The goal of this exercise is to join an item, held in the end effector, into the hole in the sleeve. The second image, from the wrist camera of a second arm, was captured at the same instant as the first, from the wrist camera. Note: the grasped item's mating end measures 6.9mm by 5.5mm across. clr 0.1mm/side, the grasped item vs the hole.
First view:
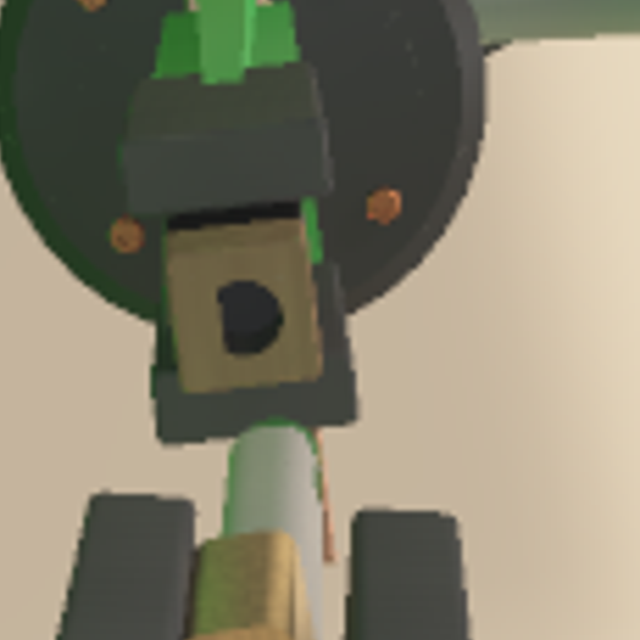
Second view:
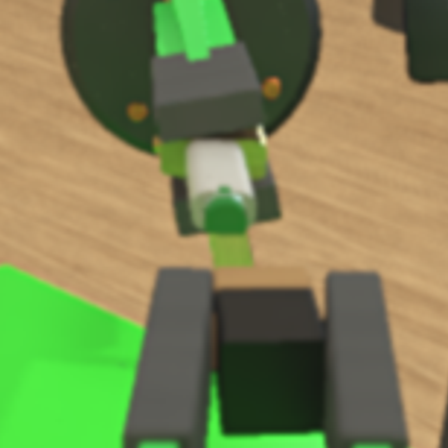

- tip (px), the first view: (278, 457)
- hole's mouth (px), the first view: (243, 318)
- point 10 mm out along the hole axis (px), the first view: (245, 353)
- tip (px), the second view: (226, 223)
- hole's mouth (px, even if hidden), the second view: (258, 310)
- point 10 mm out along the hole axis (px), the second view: (253, 282)
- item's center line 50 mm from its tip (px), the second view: (211, 144)
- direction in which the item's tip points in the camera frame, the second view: [0.13, 0.34, -0.93]
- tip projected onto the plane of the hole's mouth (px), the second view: (238, 296)
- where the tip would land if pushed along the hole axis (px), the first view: (270, 345)
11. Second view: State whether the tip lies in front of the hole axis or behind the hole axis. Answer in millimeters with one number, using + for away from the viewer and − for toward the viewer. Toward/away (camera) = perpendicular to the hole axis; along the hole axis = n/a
-2.5
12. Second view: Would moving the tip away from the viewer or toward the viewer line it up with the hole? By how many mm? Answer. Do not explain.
away, 2.5 mm
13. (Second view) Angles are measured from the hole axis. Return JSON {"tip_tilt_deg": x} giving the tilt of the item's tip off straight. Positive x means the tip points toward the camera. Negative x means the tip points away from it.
{"tip_tilt_deg": 3}
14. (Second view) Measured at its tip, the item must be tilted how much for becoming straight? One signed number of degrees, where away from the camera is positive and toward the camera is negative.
+3°
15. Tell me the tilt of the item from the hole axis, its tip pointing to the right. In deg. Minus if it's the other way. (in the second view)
0
